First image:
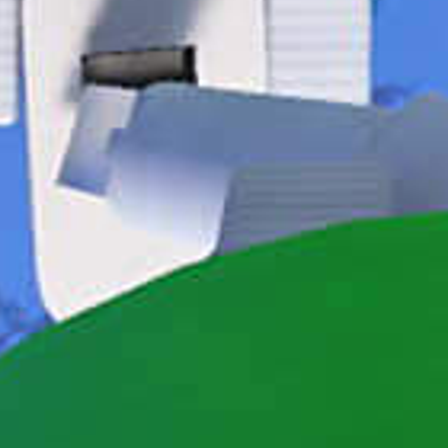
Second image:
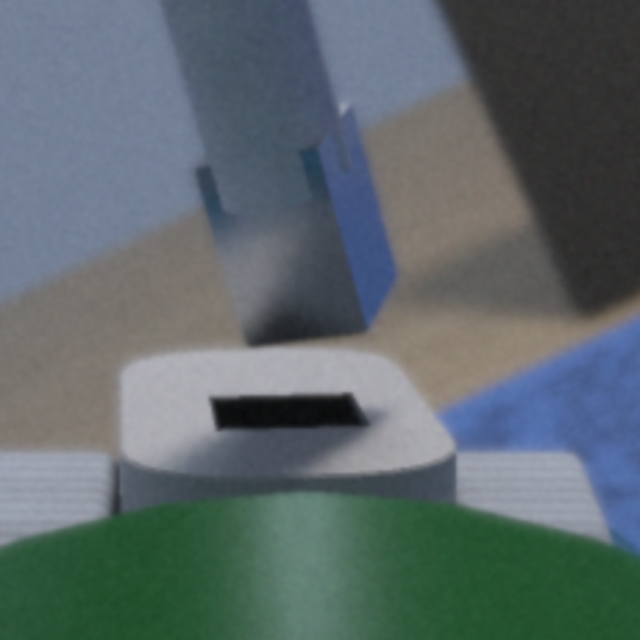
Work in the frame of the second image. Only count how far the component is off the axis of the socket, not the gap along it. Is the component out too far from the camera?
Yes
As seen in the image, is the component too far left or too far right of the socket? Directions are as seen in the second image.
Too far right
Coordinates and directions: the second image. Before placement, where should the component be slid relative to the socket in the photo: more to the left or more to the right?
It should be slid more to the left.
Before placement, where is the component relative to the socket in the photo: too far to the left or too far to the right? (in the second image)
It's too far to the right.
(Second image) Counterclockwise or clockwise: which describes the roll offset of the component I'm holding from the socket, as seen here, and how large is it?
Clockwise, 24°.
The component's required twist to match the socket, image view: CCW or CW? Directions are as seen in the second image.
CCW
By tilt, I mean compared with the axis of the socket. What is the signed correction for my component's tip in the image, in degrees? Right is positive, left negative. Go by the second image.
-14°
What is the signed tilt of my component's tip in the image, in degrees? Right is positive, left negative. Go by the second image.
14°
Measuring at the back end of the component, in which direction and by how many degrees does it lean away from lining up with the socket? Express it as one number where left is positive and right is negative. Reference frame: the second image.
+14°
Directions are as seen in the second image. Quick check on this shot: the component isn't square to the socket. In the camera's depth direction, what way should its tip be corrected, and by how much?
Toward the camera, 12°
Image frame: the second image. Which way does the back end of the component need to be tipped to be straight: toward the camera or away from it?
The back end needs to be tipped away from the camera.
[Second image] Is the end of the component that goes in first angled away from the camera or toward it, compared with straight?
away
